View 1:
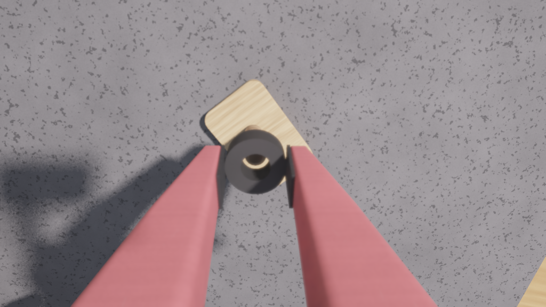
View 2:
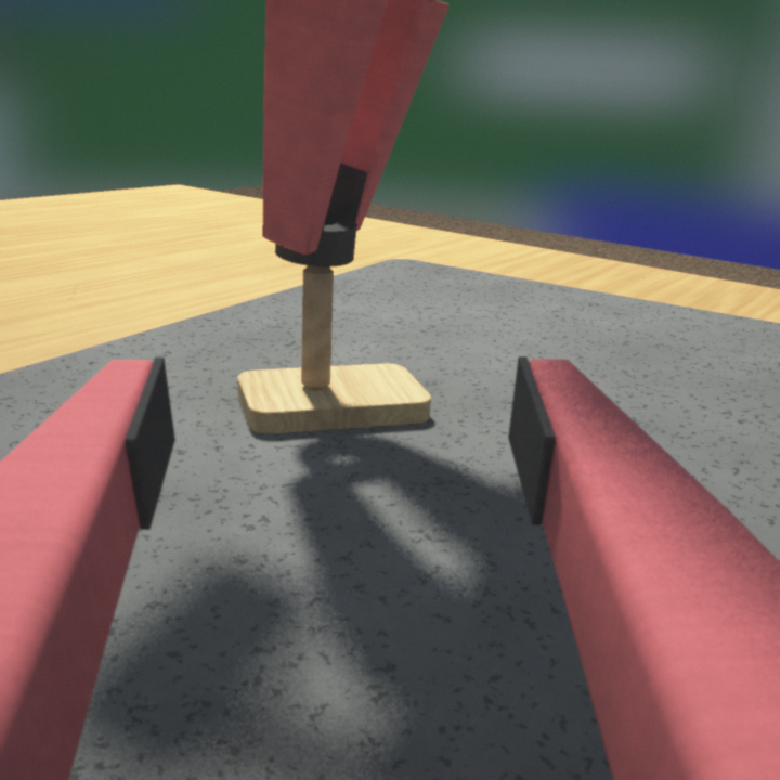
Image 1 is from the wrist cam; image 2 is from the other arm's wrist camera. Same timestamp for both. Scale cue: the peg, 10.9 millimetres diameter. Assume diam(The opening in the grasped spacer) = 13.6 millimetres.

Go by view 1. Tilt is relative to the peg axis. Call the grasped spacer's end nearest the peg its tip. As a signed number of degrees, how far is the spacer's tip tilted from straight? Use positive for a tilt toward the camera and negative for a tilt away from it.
+4°
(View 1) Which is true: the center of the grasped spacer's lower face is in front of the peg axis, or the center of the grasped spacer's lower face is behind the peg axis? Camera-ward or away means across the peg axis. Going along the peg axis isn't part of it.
in front
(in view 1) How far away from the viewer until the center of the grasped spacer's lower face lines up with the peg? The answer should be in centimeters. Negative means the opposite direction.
0.16
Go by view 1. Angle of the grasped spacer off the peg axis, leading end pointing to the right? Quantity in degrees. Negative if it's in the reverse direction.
2
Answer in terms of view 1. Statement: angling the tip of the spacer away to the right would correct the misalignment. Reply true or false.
false
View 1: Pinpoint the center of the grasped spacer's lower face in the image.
(255, 156)
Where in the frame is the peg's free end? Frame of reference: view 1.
(255, 156)
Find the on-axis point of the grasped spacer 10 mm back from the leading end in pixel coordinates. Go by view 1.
(255, 165)
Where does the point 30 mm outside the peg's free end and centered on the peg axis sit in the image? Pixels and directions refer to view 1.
(258, 181)
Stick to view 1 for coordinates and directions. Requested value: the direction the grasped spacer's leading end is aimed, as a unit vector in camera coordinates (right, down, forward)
[-0.05, -0.40, 0.91]
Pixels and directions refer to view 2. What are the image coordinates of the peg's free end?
(318, 265)
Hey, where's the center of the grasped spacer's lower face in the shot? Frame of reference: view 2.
(314, 255)
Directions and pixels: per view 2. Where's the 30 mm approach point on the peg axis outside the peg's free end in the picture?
(320, 179)
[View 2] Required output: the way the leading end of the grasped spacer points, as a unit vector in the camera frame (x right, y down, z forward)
[-0.11, 0.91, 0.40]
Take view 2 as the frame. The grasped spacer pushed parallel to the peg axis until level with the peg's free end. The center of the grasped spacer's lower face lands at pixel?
(314, 264)
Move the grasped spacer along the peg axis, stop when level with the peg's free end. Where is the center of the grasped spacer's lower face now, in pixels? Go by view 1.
(255, 153)
